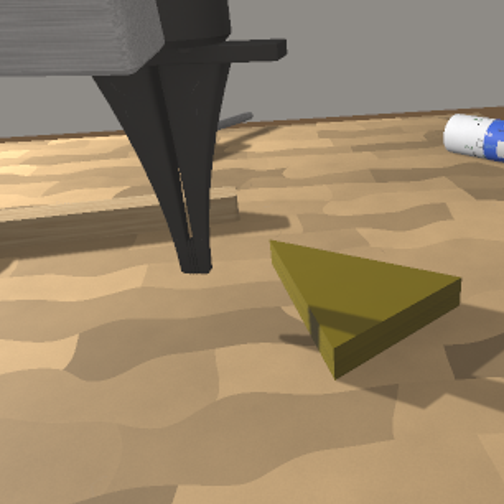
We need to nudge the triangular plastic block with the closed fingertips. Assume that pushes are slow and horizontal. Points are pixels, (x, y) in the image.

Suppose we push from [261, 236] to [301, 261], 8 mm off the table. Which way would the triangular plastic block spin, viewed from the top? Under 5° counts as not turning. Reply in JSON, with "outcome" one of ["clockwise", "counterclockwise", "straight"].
{"outcome": "counterclockwise"}
